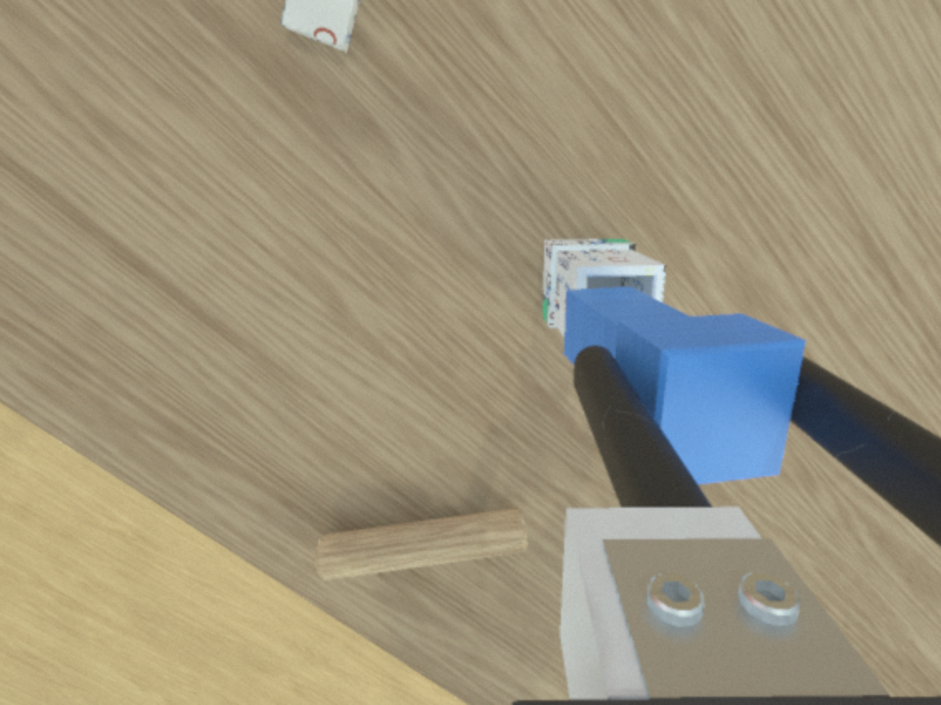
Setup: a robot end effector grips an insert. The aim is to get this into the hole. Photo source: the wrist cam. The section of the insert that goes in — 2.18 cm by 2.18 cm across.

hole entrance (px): [618, 309]
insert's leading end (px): [596, 320]
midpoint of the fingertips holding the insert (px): [683, 371]
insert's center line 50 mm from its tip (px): [675, 380]
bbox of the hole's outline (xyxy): [584, 275, 654, 342]
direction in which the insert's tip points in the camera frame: [-0.18, -0.30, 0.94]
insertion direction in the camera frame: [-0.07, -0.31, 0.95]
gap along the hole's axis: 3.2 mm
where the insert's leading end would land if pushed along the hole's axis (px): [594, 317]
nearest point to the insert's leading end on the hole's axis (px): [621, 312]
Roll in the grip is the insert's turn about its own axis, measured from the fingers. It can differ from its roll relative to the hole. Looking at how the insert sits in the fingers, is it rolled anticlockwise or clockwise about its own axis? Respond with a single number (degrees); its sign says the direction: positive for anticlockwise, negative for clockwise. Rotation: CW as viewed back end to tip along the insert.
0.0
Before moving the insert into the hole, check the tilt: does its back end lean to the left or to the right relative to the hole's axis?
right
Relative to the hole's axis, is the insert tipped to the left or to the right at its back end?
right
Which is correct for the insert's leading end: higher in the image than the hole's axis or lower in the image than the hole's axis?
lower
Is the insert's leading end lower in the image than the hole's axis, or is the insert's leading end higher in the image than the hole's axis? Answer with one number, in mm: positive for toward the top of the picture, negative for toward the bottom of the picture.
-2.7
